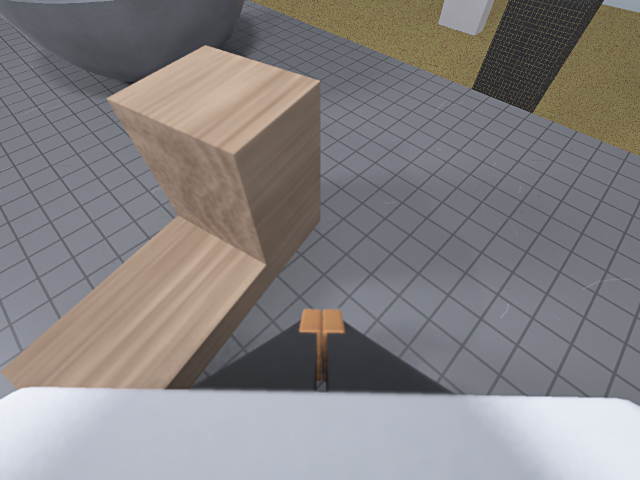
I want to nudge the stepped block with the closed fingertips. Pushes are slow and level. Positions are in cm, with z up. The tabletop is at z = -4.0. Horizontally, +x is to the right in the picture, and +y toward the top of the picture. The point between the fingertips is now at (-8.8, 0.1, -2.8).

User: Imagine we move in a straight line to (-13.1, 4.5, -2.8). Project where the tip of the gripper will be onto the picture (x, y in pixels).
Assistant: (229, 237)

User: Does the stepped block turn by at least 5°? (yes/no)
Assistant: no
